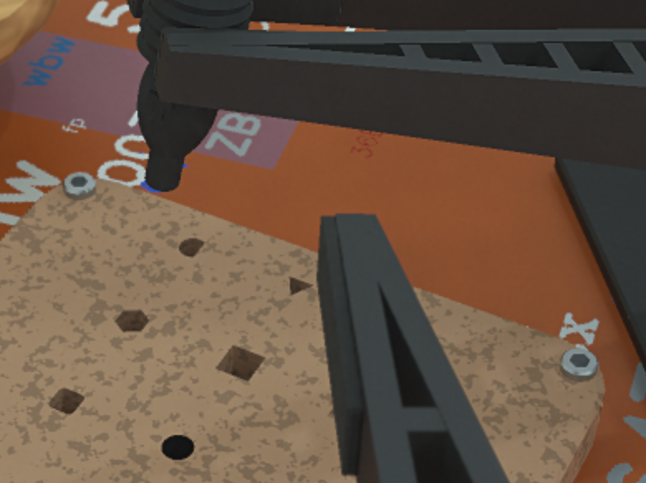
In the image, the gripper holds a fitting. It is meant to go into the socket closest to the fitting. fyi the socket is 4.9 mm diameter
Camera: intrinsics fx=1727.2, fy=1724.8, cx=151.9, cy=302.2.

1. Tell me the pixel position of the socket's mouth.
(177, 447)

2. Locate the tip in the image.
(161, 181)

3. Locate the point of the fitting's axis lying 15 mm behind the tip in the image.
(181, 86)

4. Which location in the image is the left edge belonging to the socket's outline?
(161, 448)

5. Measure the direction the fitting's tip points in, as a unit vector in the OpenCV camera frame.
[-0.16, 0.74, 0.65]

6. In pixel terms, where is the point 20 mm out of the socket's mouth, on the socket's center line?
(173, 354)

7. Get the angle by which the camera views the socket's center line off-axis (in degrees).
40.8

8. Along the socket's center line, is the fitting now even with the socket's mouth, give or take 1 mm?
No

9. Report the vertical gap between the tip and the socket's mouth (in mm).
49.5

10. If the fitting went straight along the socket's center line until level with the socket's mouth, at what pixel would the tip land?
(173, 433)

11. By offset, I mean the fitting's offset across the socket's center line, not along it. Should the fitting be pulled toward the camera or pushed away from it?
pulled

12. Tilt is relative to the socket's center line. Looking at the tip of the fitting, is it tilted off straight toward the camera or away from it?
Toward

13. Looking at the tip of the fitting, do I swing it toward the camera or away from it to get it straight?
Away
